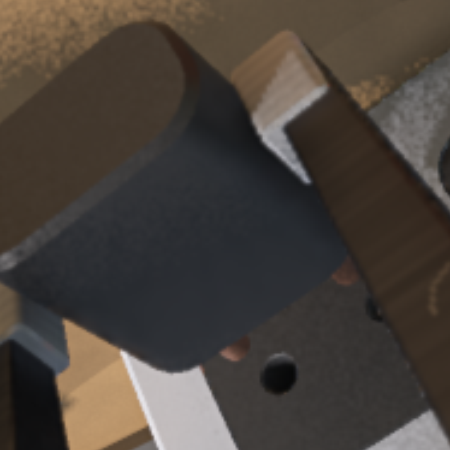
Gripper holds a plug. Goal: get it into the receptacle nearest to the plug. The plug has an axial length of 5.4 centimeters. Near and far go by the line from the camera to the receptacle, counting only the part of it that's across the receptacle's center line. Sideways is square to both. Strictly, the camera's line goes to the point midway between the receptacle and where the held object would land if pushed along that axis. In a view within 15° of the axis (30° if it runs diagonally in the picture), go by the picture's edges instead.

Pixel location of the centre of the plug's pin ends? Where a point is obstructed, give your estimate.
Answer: (292,309)

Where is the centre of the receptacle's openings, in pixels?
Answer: (331,338)

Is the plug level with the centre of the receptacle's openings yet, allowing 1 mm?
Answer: No

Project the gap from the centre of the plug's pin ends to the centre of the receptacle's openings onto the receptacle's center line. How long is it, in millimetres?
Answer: 11 mm

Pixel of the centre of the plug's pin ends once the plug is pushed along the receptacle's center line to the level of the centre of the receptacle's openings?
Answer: (329,335)

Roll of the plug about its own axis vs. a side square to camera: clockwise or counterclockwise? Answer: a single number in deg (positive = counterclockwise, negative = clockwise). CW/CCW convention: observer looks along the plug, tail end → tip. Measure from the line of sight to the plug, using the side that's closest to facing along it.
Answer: -22

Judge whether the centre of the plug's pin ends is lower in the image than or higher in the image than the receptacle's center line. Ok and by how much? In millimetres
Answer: 0 mm

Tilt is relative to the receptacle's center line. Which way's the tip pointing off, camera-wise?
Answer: Away from the camera.

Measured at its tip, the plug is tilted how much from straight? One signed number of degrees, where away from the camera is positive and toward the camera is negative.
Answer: +3°

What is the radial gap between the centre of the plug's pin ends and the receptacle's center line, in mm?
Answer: 0 mm
